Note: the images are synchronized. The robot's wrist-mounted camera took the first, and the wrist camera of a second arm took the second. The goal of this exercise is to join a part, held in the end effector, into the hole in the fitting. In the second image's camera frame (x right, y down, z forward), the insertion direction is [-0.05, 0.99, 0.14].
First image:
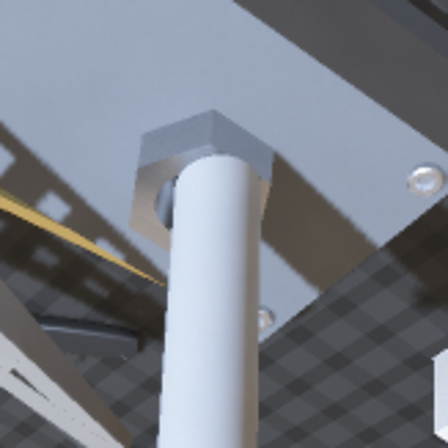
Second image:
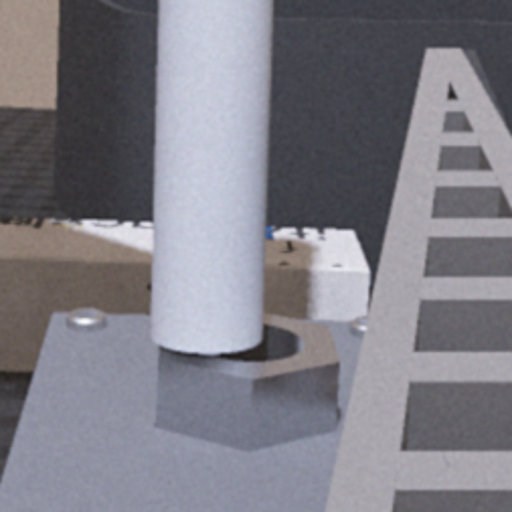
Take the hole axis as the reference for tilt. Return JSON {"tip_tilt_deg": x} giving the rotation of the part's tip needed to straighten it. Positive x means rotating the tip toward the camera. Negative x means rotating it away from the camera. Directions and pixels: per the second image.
{"tip_tilt_deg": -3.0}
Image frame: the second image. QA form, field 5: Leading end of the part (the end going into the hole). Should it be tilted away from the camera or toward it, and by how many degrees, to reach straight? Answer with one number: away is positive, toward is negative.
3.0°
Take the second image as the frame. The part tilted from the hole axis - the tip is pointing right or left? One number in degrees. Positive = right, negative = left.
+1.0
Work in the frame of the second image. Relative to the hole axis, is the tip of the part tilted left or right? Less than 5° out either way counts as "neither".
neither
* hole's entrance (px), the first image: [197, 206]
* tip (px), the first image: [217, 189]
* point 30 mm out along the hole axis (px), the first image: [181, 332]
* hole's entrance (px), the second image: [247, 341]
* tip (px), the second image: [206, 335]
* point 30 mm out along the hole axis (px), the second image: [259, 111]
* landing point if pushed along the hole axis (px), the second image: [206, 339]
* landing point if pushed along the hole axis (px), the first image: [217, 187]
